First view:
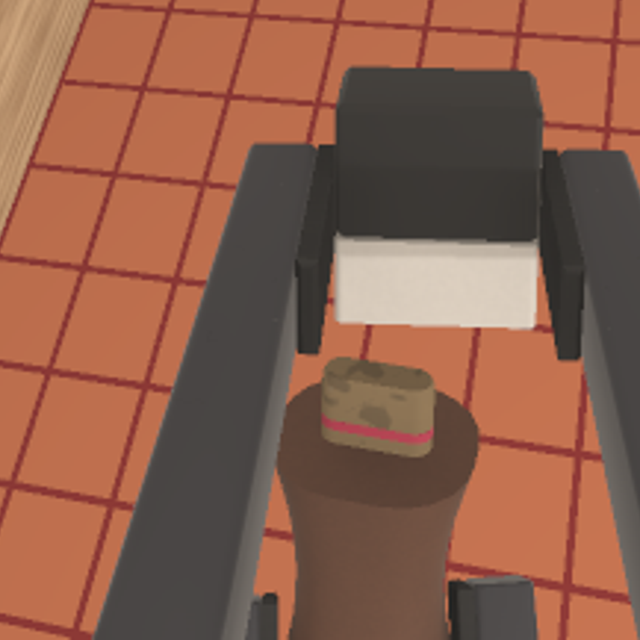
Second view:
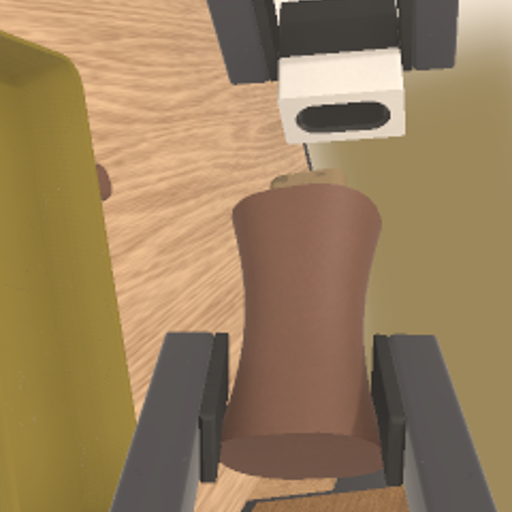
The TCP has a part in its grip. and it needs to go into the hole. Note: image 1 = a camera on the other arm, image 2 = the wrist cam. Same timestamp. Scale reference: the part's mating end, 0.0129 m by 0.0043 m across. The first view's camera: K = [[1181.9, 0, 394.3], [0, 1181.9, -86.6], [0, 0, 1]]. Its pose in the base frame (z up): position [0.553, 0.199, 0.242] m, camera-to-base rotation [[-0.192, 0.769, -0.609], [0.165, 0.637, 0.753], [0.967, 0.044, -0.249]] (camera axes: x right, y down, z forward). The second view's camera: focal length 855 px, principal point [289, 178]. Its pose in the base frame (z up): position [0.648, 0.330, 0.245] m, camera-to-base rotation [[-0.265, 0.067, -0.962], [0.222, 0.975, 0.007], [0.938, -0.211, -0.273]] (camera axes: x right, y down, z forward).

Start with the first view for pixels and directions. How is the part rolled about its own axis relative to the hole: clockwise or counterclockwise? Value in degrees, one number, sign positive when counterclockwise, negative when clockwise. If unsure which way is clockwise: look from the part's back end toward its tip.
10
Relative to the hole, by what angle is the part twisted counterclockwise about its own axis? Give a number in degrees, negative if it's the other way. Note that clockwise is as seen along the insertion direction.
10
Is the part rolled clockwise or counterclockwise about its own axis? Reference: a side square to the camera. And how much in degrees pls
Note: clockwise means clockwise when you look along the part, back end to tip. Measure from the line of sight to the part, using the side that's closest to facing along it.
counterclockwise, 11°
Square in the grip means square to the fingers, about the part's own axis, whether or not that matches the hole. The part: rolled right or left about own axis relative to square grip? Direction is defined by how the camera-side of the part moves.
left
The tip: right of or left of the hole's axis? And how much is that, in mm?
left, 6 mm
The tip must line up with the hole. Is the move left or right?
right
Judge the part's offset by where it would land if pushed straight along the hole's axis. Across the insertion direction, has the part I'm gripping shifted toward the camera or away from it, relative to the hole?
It has shifted away from the camera.
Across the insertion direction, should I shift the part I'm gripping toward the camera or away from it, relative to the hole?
I should shift it toward the camera.
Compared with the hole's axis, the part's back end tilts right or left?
left
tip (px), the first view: [378, 373]
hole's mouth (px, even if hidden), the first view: [435, 294]
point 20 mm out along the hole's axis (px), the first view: [432, 455]
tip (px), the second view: [308, 178]
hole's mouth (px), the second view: [342, 117]
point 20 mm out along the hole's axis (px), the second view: [346, 216]
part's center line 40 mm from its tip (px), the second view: [301, 417]
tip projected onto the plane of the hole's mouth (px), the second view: [308, 126]
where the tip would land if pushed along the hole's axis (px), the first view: [379, 284]
